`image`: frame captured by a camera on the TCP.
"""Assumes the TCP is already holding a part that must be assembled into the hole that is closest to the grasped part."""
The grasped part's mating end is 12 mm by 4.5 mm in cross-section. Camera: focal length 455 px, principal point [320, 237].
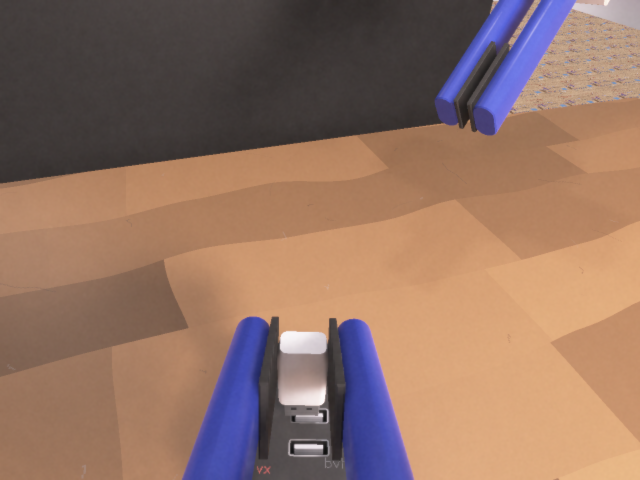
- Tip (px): [301, 409]
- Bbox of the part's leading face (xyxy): [284, 402, 318, 416]
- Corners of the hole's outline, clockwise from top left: [291, 409], [326, 409], [327, 422], [291, 421]
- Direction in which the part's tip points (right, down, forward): [-0.04, 0.70, 0.71]
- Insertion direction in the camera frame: [-0.04, 0.82, 0.57]
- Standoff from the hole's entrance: 2.6 mm
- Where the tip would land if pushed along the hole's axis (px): [301, 413]
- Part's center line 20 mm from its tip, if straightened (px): [302, 372]
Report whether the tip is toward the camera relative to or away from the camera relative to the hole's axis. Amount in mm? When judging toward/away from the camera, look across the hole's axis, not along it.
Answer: 0.6 mm away
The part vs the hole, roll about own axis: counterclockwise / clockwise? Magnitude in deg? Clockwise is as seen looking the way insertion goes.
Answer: 0°
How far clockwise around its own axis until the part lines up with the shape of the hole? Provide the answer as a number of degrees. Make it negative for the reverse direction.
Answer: 0
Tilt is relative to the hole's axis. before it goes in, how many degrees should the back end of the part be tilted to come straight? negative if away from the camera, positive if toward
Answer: -11°
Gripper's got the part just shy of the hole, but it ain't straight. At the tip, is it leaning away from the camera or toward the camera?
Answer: Away
